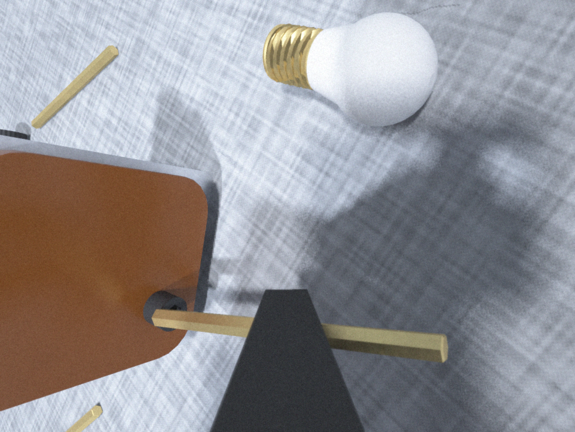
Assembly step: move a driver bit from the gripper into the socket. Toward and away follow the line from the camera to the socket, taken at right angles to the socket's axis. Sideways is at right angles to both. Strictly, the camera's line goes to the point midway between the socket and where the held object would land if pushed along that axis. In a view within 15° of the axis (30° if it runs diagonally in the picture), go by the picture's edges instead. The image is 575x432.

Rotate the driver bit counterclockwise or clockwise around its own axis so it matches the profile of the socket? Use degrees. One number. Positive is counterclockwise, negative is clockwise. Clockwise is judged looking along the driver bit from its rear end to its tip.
-22
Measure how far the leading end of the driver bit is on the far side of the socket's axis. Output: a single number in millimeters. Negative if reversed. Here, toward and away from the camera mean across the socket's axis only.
-5
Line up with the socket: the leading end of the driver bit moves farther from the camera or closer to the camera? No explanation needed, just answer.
Farther
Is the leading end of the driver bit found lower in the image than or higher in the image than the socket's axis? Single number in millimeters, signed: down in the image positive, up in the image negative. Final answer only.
2
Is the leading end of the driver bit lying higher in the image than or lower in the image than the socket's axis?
Lower
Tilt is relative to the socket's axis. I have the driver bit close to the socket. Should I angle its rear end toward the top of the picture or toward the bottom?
Bottom
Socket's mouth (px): [173, 314]
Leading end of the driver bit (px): [158, 317]
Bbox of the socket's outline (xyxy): [165, 304, 181, 323]
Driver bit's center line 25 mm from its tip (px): [234, 325]
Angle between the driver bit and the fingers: 62 degrees
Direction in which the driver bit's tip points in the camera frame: [-0.84, 0.07, 0.54]
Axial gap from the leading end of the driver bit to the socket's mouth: 1 mm
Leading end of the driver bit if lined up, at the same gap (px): [174, 315]
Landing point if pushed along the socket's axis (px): [156, 316]
